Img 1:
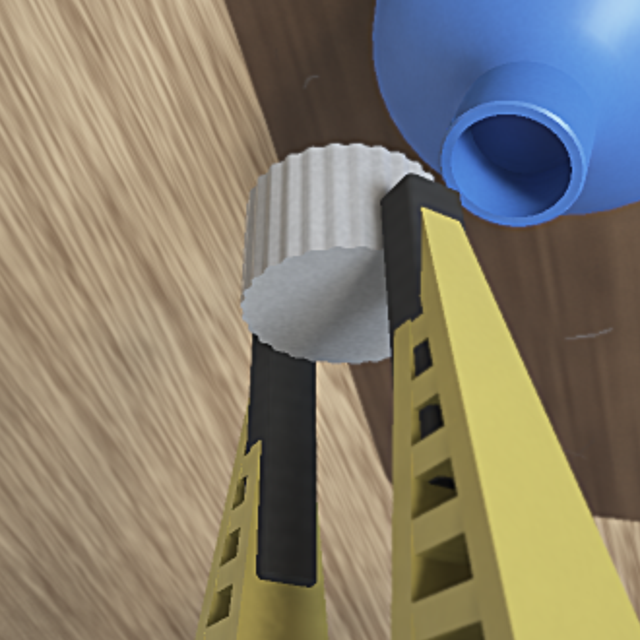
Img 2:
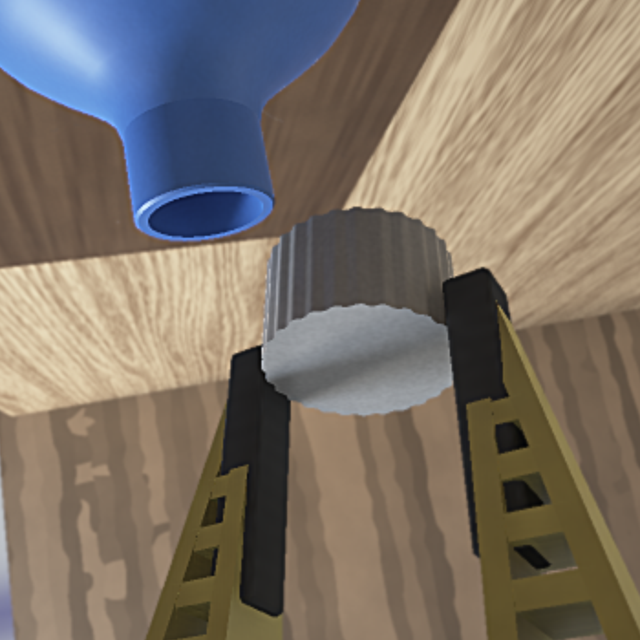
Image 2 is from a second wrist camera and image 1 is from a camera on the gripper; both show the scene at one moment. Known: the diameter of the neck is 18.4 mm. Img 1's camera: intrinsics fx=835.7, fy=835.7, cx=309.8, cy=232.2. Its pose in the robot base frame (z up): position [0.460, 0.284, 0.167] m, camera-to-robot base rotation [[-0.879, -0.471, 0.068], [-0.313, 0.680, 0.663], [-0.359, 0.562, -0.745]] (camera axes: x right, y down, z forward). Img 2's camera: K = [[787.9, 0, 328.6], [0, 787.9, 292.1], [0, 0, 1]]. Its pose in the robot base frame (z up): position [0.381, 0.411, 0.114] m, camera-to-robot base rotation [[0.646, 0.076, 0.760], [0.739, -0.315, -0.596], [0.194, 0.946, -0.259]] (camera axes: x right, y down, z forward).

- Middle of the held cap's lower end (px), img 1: [344, 211]
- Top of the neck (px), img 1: [509, 167]
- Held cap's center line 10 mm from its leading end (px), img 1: [346, 275]
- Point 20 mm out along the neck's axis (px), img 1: [476, 260]
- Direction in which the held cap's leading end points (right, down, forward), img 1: [0.00, -0.78, 0.62]
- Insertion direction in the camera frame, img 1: [0.36, -0.56, 0.75]
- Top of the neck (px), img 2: [206, 215]
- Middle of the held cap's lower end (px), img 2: [359, 271]
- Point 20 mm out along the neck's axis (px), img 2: [231, 363]
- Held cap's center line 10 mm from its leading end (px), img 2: [361, 331]
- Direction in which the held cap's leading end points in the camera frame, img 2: [0.00, -0.78, 0.62]
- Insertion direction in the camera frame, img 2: [-0.19, -0.95, 0.26]
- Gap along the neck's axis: 10 mm
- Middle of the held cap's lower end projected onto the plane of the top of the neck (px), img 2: [344, 203]
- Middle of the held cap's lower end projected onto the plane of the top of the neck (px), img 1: [368, 171]
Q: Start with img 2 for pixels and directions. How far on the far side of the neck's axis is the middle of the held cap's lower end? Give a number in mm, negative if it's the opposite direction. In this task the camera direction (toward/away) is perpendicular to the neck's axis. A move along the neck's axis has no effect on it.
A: 5
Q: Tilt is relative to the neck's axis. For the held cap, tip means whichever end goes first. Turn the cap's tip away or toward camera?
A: toward
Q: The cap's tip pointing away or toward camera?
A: away
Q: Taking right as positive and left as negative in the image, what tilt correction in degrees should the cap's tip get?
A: -10.1°
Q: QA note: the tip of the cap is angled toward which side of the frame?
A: Right
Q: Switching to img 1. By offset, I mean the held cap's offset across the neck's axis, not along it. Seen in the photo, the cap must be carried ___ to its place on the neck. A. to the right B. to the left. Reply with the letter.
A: A
